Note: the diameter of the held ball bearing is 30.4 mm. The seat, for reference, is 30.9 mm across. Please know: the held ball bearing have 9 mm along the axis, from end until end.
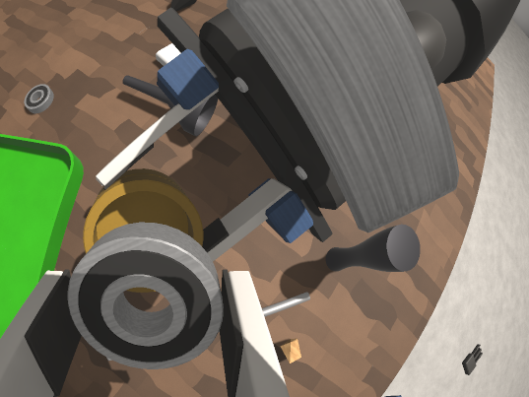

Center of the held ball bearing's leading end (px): [148, 289]
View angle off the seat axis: 23 degrees
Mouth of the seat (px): [143, 241]
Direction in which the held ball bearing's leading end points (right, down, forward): [-0.04, -0.30, 0.95]

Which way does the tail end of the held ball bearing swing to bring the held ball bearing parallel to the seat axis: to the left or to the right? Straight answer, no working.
Right

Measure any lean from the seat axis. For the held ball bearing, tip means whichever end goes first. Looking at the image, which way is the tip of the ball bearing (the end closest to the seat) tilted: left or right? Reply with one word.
right
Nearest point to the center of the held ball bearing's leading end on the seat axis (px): [148, 289]

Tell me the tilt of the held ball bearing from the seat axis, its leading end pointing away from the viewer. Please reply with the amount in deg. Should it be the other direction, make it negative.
3

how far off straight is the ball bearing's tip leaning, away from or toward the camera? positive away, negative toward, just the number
+3°
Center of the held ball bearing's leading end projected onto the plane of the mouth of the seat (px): [143, 241]

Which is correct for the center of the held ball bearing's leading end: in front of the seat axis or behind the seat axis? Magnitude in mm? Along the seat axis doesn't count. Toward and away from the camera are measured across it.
0.0 mm
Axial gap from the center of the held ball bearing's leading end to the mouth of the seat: 27.6 mm
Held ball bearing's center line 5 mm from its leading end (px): [145, 302]
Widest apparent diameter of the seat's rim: 100 px
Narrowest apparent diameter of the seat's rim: 93 px
